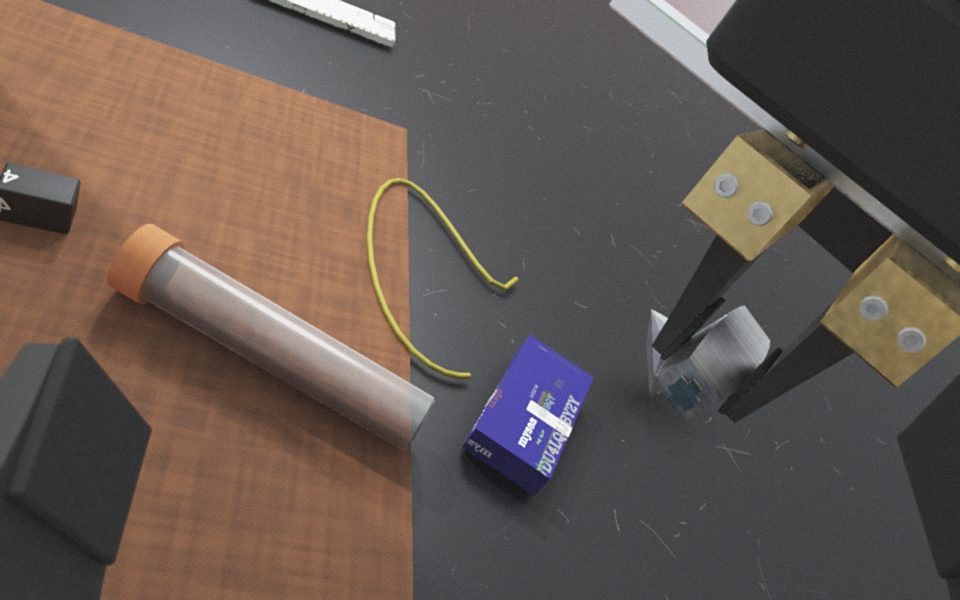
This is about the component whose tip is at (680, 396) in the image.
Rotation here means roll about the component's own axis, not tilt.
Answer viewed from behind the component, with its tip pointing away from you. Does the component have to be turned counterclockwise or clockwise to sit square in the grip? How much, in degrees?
Clockwise, 13.5°
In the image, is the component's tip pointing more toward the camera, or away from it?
Toward
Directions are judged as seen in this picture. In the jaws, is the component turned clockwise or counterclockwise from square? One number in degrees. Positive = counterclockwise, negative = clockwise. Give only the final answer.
-13.5
